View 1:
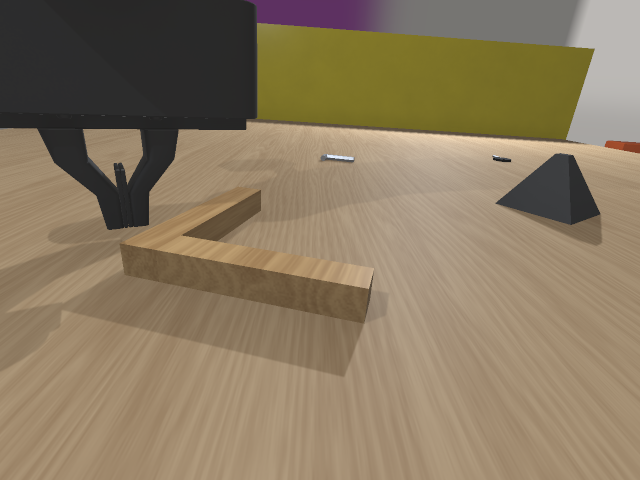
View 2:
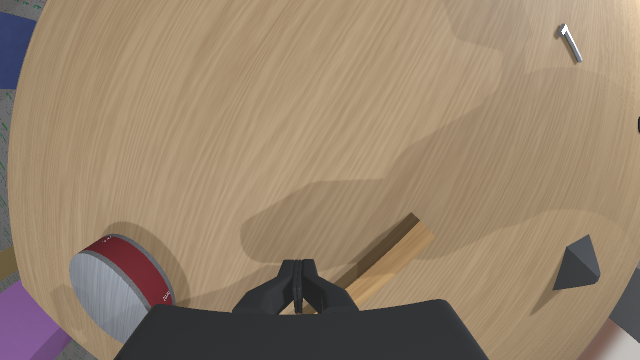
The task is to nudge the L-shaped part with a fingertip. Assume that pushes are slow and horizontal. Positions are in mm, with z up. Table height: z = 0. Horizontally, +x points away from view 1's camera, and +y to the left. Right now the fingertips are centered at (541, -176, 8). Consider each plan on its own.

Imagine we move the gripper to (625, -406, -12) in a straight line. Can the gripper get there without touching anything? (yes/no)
no

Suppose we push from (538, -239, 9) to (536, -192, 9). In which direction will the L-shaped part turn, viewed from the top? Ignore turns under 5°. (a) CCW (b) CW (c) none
a

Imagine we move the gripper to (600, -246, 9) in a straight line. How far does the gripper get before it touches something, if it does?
About 22 mm
